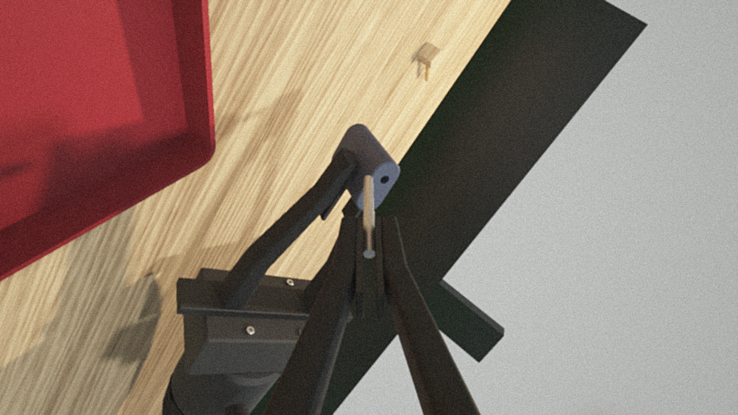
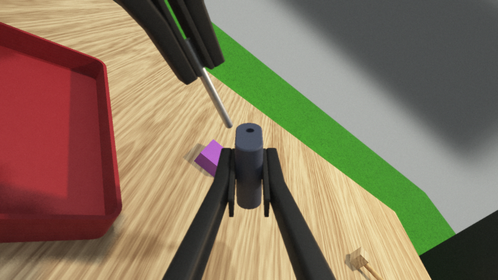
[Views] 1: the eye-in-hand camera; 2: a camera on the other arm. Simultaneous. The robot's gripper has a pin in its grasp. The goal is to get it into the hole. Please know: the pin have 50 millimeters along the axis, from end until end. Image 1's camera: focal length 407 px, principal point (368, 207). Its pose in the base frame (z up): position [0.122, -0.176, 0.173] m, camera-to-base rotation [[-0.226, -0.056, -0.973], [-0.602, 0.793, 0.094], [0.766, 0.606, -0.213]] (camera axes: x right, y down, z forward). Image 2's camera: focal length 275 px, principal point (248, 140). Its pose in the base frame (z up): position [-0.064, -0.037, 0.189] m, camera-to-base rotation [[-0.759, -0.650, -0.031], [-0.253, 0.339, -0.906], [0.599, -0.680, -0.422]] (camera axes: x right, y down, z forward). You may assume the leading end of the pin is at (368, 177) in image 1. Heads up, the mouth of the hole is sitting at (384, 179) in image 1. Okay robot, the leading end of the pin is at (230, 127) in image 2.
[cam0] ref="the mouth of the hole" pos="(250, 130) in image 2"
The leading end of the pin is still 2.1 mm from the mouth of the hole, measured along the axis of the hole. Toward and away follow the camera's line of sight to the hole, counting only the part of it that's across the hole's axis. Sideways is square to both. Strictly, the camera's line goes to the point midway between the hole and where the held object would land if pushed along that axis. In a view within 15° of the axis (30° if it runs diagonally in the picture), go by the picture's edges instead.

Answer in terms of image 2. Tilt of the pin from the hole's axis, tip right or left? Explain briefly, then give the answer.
Tip at (230, 127)
50 mm back along its center line: (185, 40)
If it were straight, that would be at (226, 28)
The difference has a component of 39.8 px left
At about 2.32 px/mm, that's 39.8 / 2.32 = 17.2 mm
Its back end leans asin(17.2 / 50) = 20° that way, so its tip points right
Answer: right

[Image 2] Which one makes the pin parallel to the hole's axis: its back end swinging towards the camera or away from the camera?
away
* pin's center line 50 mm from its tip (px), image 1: (369, 253)
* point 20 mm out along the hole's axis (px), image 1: (403, 204)
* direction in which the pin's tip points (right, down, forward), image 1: [-0.01, -0.60, 0.80]
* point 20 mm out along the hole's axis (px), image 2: (250, 95)
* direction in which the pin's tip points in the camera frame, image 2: [0.34, 0.71, 0.61]
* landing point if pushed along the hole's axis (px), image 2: (230, 130)
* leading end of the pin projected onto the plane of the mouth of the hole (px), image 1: (366, 174)

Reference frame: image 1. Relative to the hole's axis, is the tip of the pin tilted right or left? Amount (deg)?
right, 17 degrees

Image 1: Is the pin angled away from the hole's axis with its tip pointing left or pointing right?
right

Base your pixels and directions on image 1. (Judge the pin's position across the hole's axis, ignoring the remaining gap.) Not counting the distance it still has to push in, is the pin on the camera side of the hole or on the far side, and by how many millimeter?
On the camera side, 9.0 mm.

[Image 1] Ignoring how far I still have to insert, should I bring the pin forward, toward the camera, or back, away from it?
I should bring it back.

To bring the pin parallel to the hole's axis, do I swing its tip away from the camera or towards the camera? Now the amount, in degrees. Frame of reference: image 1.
towards, 13 degrees

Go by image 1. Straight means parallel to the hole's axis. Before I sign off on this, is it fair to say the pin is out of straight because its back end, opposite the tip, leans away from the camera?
No
